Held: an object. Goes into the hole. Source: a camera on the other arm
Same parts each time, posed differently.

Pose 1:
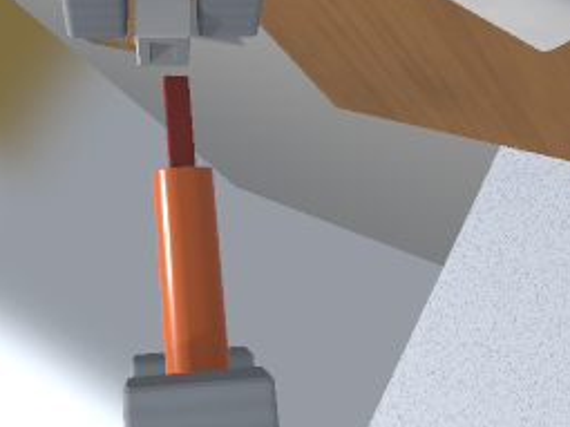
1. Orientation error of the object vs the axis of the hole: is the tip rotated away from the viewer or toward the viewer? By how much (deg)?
5.8° toward
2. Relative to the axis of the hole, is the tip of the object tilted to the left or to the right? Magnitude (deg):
3.6° left
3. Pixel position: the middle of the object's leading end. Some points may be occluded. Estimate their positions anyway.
x=175, y=80
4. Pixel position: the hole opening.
x=162, y=52
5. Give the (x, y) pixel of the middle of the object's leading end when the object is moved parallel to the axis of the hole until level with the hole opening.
x=175, y=54

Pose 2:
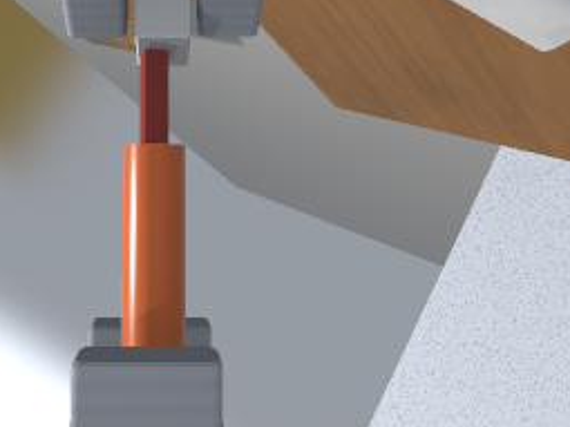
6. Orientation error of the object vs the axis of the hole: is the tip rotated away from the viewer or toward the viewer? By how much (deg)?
10.8° toward
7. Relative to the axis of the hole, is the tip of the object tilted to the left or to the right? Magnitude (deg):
0.6° right
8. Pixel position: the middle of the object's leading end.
x=154, y=52
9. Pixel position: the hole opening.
x=162, y=52
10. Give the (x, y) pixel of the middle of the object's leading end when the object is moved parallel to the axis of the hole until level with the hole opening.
x=154, y=47
